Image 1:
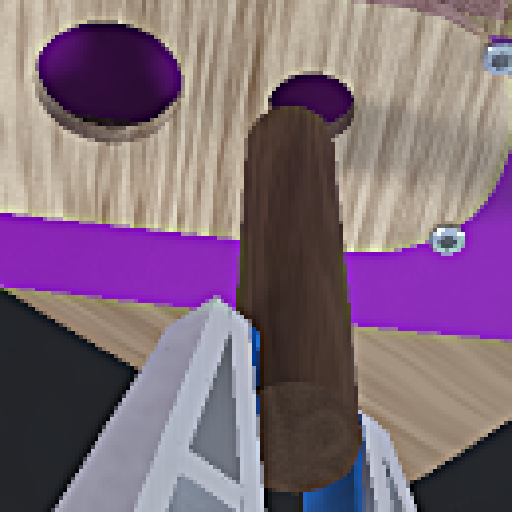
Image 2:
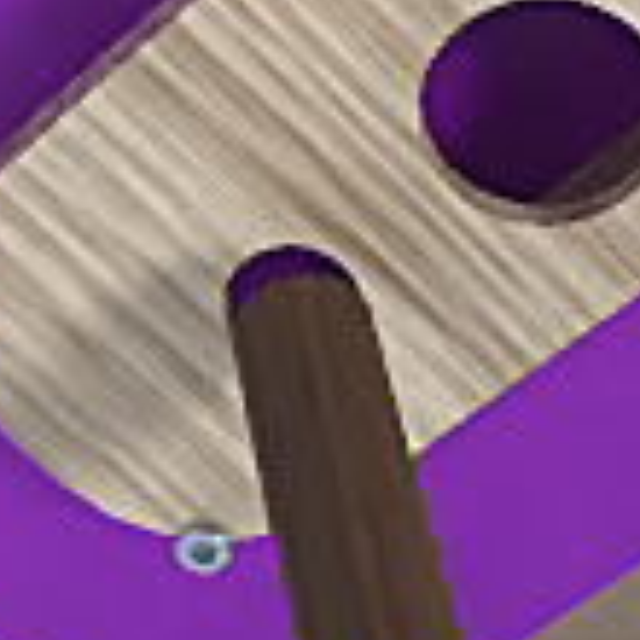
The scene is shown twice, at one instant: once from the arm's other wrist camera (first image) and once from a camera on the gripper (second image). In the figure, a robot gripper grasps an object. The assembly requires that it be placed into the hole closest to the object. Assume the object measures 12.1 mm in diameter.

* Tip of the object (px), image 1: (290, 147)
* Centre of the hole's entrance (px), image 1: (311, 108)
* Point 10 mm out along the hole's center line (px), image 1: (311, 153)
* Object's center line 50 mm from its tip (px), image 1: (293, 319)
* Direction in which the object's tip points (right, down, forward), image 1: [-0.04, -0.36, 0.93]
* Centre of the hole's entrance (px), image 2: (293, 307)
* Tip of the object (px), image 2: (301, 329)
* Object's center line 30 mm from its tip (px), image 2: (366, 598)
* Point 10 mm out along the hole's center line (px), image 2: (283, 367)
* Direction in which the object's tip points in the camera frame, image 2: [-0.24, -0.76, 0.60]
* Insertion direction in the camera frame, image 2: [-0.02, -0.63, 0.78]
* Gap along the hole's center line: 8 mm
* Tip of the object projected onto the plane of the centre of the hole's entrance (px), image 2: (309, 281)
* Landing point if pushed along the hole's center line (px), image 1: (290, 111)
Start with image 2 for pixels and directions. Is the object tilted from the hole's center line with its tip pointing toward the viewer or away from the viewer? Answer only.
Toward
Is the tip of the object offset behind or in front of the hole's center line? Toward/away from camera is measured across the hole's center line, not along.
In front
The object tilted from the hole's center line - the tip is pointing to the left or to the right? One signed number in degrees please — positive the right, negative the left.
-15
